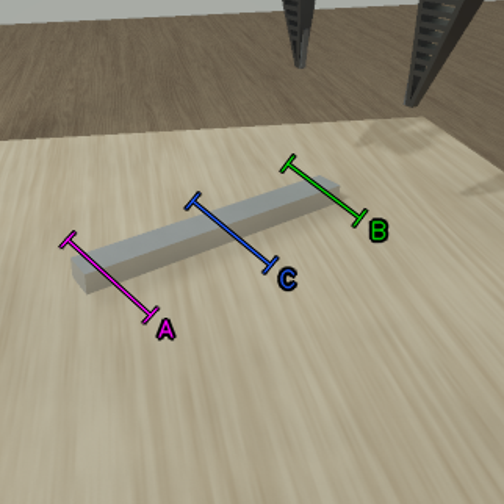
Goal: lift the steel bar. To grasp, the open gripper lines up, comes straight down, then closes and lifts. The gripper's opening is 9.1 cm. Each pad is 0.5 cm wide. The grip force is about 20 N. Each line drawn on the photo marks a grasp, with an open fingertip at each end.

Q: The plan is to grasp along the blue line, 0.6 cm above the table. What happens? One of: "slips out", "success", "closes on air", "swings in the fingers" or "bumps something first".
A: success
